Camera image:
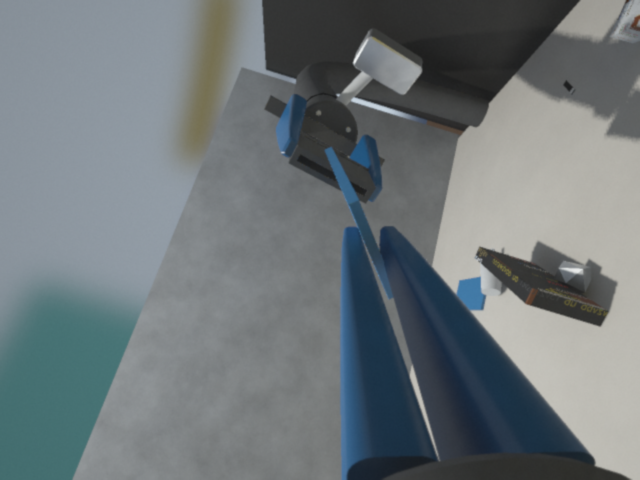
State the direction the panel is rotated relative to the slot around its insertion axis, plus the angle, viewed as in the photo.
clockwise, 38°

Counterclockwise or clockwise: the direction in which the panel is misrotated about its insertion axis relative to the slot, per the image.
clockwise

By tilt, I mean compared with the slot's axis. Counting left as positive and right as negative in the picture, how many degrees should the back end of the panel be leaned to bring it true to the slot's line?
4°

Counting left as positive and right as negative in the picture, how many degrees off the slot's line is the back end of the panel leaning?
-4°

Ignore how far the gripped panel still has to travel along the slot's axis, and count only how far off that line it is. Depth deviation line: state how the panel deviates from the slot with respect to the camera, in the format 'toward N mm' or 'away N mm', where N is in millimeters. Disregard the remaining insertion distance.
away 4 mm

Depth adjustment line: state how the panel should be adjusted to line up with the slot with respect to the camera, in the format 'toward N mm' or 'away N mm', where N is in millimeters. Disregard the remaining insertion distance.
toward 4 mm

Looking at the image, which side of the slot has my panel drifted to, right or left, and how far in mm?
Right, 6 mm

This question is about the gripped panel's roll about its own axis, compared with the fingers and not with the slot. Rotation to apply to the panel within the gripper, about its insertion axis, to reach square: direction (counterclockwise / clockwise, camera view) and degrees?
clockwise, 23°

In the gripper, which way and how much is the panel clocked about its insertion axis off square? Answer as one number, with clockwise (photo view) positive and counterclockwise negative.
-23°

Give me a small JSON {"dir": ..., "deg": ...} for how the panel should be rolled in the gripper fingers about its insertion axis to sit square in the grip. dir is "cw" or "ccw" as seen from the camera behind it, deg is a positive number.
{"dir": "cw", "deg": 23}
